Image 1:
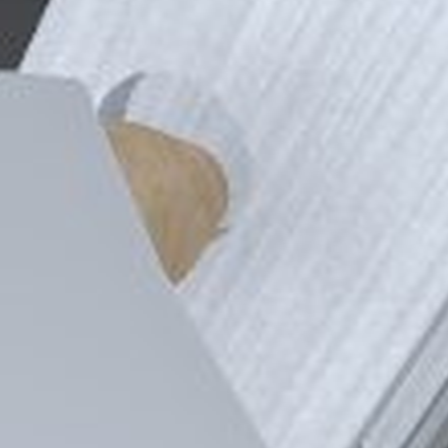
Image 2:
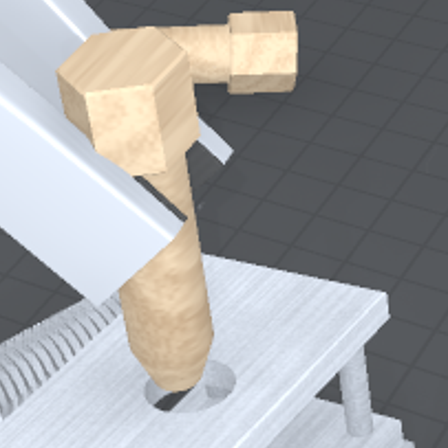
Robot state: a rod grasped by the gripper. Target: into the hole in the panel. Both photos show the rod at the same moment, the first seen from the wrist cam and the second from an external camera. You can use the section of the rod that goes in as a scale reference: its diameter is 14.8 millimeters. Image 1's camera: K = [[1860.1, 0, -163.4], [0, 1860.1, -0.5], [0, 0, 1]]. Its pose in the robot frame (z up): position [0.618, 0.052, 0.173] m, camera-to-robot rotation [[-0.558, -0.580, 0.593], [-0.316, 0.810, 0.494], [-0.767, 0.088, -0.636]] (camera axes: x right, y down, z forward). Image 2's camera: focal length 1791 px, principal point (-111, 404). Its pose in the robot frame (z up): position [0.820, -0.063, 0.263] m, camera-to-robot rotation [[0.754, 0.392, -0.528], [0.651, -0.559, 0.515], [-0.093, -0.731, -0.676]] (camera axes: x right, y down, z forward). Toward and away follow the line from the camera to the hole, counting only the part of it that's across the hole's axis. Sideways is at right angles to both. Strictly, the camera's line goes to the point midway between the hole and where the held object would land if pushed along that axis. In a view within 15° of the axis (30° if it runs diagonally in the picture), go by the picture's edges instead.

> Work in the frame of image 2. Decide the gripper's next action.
Tilt the rod's back end 6° away from the camera, pivoting on its tip. Move the rod 1.7 mm right and 2.6 mm toward the camera. Then slide it straight in.
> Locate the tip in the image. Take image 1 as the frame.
(186, 189)
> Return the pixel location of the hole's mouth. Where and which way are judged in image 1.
(168, 159)
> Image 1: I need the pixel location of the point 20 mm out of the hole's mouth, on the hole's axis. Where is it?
(44, 226)
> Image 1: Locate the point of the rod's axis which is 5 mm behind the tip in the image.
(155, 199)
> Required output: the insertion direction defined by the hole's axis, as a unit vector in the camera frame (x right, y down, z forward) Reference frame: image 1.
[0.64, -0.21, 0.74]
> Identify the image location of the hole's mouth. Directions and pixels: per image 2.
(189, 385)
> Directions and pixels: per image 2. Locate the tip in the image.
(178, 375)
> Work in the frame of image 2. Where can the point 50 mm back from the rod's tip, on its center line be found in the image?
(136, 144)
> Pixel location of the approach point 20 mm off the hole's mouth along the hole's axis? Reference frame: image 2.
(171, 291)
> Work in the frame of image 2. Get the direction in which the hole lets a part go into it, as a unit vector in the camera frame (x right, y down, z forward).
[0.25, 0.80, 0.55]
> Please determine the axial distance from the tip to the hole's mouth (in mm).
0.9 mm
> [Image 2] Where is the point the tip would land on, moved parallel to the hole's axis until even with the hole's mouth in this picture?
(178, 379)
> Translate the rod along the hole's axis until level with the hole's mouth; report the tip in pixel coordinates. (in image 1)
(191, 186)
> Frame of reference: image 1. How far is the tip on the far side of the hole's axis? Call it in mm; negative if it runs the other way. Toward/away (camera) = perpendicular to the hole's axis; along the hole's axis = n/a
-0.6
